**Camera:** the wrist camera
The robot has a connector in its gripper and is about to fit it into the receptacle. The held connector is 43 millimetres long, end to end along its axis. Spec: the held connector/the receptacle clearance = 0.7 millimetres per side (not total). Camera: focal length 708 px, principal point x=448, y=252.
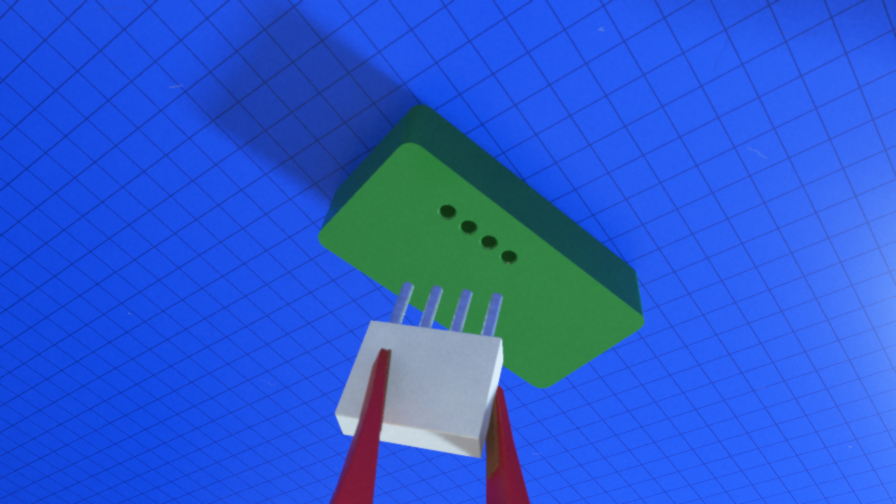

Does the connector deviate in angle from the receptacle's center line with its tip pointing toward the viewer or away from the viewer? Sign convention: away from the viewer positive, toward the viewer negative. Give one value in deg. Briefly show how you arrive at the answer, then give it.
If it were straight, the connector would be seen about 42° from end-on
It's seen about 52° from end-on
Its tail end leans 52 - 42 = 10° away from the viewer, so its tip points toward the viewer
Answer: -10
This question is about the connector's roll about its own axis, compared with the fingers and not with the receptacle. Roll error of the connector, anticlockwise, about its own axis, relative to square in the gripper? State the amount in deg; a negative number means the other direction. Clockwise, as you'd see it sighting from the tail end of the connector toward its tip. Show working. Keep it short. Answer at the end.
Across its tip, its midline runs from x=403, y=285 to x=501, y=297
Square in the fingers, that would run from x=405, y=270 to x=497, y=311
So it's rolled about 28° anticlockwise
Answer: 28
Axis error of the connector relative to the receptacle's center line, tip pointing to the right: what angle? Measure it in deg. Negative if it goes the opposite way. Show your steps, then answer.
Tip at x=451, y=291
30 mm back along its center line: x=422, y=387
If it were straight, that would be at x=439, y=378
The difference has a component of 15.8 px to the left
At about 4.3 px/mm, that's 15.8 / 4.3 = 3.7 mm
Its tail end leans asin(3.7 / 30) = 7° that way, so its tip points to the right
Answer: 7
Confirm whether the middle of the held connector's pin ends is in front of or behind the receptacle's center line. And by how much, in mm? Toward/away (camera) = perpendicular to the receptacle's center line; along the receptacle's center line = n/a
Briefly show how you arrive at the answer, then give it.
Tip at x=451, y=291, receptacle at x=478, y=235
Gap along the axis ≈ 27.5 mm
Pushed straight in, it lands at x=460, y=228
Its miss has a component of 4.3 px toward the viewer
Scale that way ≈ 2.71 px/mm
Offset = 4.3 / 2.71 = 1.6 mm
Answer: In front, 1.6 mm
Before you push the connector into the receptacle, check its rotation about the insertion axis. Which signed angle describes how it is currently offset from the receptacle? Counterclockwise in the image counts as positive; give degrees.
+44°
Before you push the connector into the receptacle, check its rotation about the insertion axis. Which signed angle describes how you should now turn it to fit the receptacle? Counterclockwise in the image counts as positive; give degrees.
-44°
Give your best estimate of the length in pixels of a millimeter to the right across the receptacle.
3.4
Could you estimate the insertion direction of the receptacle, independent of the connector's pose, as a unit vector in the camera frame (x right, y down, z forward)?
[0.10, -0.62, 0.77]
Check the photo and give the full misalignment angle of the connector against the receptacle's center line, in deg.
11°
